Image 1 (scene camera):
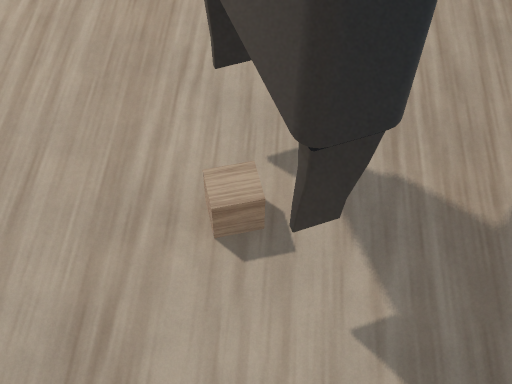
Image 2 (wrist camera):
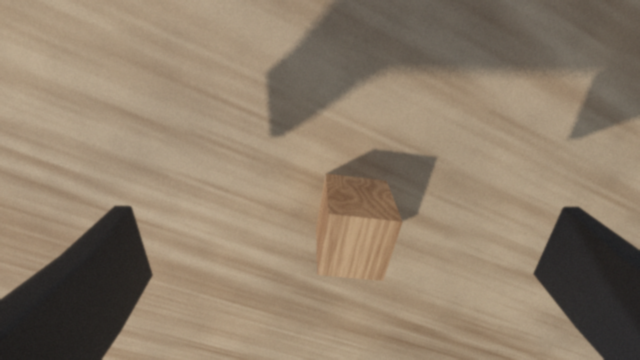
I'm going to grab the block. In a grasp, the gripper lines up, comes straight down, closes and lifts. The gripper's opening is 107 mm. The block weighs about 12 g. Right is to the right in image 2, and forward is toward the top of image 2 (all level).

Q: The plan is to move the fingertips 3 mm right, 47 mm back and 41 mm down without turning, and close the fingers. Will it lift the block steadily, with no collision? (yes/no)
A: no

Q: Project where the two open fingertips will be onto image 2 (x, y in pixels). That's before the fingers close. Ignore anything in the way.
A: (218, 266) and (462, 265)

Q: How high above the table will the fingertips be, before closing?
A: 11 mm

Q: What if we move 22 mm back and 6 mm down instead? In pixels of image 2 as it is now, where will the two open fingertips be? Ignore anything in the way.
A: (169, 285) and (512, 284)
